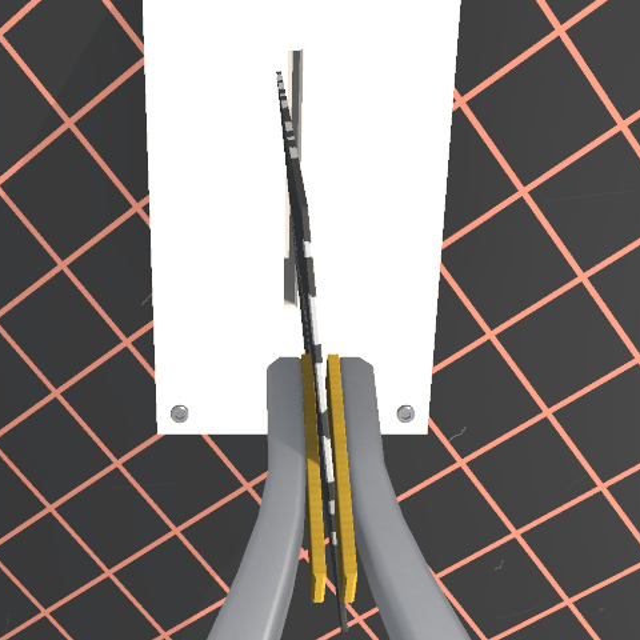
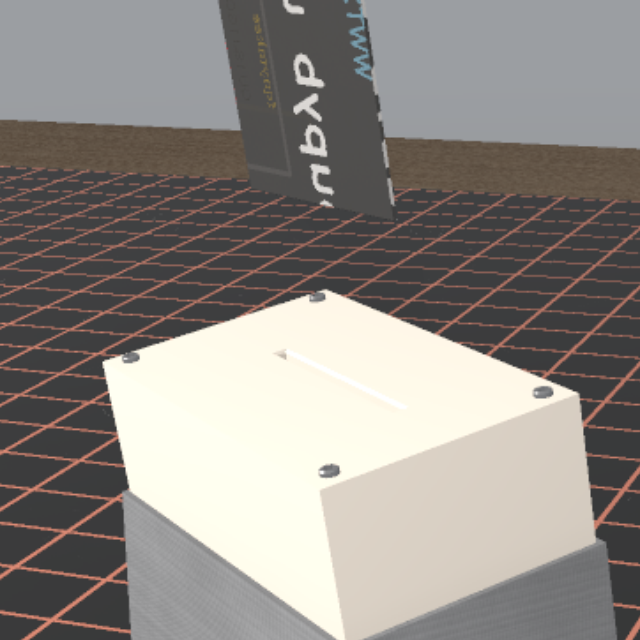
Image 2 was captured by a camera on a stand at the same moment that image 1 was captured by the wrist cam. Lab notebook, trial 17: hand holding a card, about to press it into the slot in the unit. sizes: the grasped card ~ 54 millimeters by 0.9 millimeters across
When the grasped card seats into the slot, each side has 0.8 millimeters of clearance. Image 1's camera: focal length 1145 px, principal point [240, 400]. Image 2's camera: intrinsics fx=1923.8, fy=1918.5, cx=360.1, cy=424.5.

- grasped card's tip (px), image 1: [294, 223]
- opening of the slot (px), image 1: [291, 184]
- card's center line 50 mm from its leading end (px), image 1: [308, 323]
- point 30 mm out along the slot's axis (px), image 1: [297, 223]
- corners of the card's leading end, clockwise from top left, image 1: [276, 79], [282, 78], [309, 352], [304, 353]
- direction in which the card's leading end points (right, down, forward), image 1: [0.00, -0.42, 0.91]
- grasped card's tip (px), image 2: [320, 204]
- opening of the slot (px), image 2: [336, 378]
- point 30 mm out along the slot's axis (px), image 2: [316, 255]
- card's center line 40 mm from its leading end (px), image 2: [291, 23]
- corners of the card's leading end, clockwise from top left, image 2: [254, 190], [258, 189], [392, 219], [389, 220]
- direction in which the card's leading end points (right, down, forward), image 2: [0.15, 0.92, 0.37]
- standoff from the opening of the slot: 42.2 mm
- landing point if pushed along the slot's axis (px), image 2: [349, 380]
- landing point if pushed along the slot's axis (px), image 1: [285, 167]
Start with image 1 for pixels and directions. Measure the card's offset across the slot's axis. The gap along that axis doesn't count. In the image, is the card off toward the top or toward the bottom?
Top
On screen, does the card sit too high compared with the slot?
Yes
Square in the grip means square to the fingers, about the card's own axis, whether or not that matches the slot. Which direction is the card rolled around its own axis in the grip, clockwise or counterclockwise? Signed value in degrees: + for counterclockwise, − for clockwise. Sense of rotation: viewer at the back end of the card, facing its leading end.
7
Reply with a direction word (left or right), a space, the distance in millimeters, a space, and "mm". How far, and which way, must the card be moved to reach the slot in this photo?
right 1.3 mm
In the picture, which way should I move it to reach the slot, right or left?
right
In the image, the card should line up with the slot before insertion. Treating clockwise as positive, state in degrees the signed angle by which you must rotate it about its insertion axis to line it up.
+7°
